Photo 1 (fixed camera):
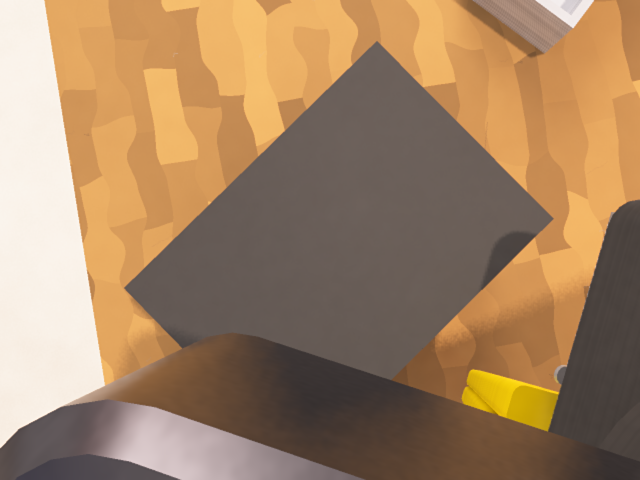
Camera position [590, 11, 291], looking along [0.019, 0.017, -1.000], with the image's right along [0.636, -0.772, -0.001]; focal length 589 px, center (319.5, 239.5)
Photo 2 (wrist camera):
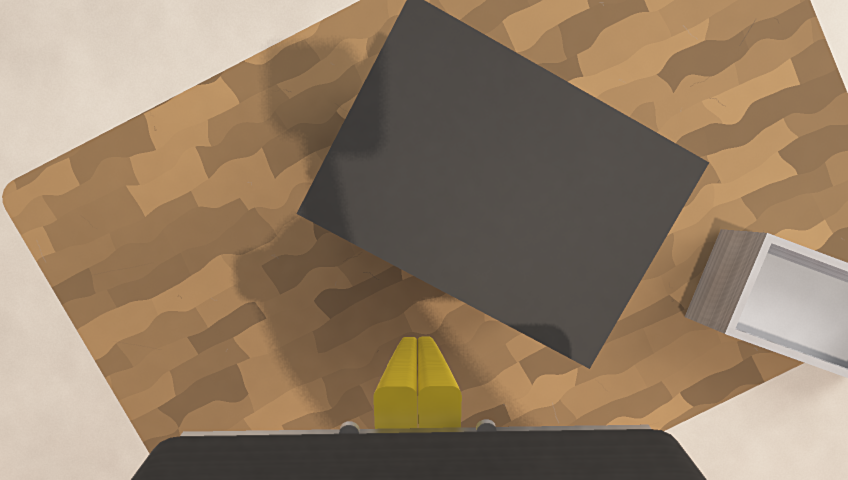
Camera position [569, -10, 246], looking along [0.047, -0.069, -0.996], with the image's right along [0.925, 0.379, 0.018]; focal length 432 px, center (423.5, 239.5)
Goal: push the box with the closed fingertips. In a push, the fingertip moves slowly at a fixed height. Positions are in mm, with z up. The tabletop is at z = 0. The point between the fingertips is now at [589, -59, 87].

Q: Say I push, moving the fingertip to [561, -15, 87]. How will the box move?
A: It slides, and turns clockwise by about 20° (seen from above).
